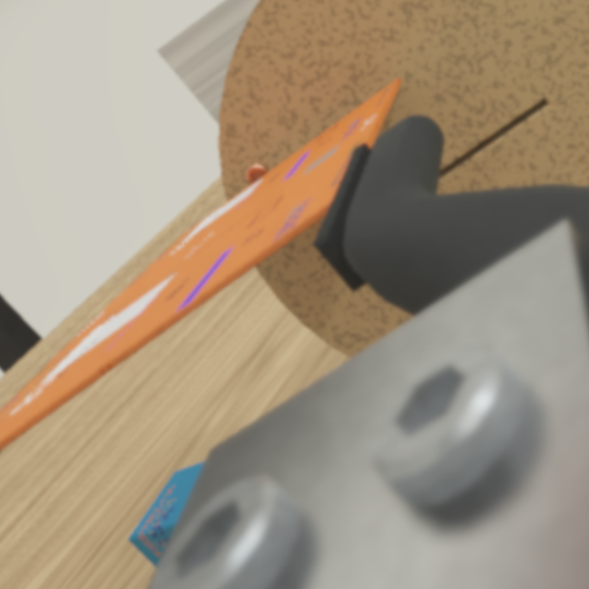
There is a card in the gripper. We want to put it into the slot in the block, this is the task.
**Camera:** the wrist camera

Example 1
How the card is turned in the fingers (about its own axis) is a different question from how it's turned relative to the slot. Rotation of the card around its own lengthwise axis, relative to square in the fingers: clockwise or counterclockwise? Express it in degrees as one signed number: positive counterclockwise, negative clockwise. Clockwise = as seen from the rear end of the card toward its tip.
+1
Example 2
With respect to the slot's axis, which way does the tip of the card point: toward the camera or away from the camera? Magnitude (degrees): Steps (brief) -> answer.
Tip at (290, 159)
50 mm back along its center line: (218, 241)
If it were straight, that would be at (217, 286)
The difference has a component of 42.3 px toward the camera
At about 6.61 px/mm, that's 42.3 / 6.61 = 6.4 mm
Its rear end leans asin(6.4 / 50) = 7° that way, so its tip points away from the camera
So: 7° away
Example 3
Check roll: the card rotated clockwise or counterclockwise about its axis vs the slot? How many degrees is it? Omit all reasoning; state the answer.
0°
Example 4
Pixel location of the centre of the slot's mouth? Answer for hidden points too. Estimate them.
(437, 177)
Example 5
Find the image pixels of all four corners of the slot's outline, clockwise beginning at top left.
(332, 246), (540, 102), (544, 107), (336, 251)
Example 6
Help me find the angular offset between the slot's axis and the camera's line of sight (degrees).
22
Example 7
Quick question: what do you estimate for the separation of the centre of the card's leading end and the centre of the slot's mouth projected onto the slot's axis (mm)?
3.6
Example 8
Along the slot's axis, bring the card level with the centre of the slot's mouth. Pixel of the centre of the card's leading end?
(293, 153)
